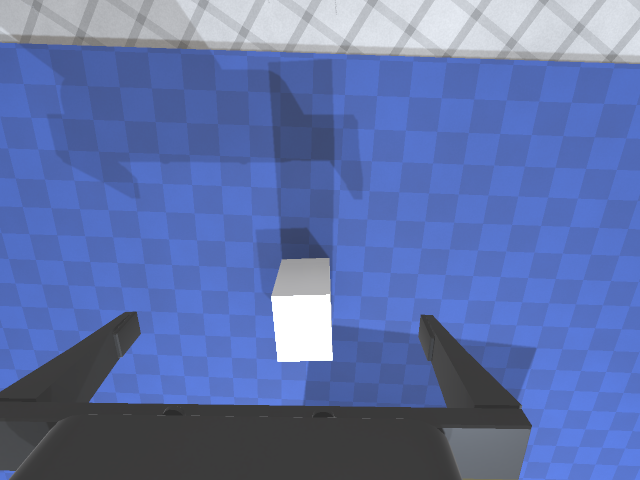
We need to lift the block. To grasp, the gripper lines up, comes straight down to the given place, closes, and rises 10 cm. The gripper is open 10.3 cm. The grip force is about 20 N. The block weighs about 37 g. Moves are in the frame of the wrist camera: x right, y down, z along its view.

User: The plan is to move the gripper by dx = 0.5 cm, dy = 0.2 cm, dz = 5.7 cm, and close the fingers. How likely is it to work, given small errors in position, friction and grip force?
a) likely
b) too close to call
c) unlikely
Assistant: a

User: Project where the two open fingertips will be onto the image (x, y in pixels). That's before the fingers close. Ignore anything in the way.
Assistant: (200, 301) and (399, 303)

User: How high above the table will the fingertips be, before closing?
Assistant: 2.3 cm
